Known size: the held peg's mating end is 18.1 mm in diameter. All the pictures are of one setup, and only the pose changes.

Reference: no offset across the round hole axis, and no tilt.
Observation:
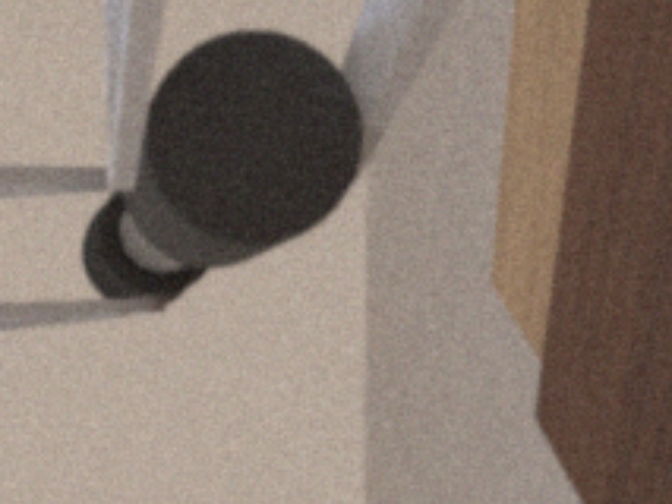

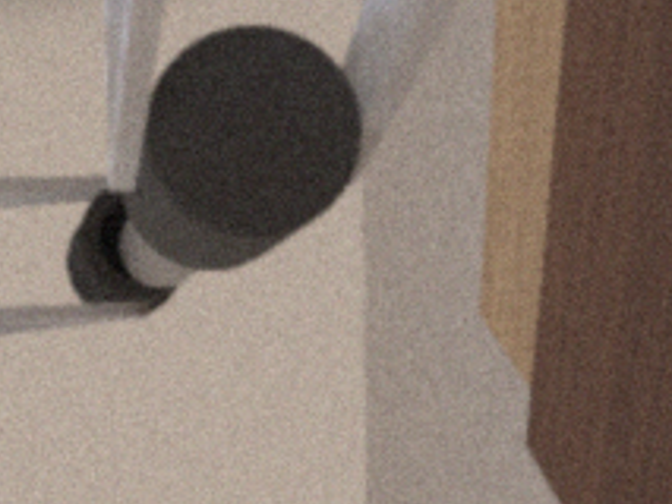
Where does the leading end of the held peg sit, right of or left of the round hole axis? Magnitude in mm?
4 mm right
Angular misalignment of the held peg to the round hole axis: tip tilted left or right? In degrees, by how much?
0 degrees
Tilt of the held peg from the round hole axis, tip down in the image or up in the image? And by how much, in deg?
0 degrees
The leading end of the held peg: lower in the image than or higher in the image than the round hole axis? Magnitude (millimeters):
4 mm lower
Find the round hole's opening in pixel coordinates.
(139, 237)
